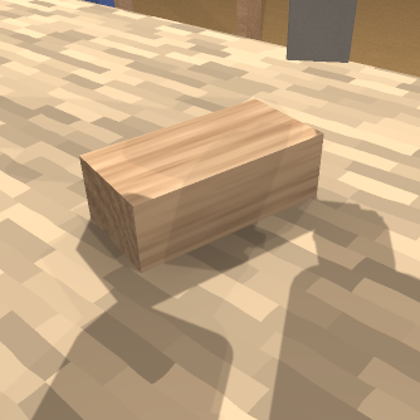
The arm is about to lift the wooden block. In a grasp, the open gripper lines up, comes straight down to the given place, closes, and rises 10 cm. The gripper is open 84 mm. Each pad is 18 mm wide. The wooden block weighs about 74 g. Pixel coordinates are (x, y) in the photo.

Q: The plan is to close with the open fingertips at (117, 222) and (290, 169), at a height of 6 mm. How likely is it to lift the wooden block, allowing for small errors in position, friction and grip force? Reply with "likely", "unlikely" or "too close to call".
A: unlikely
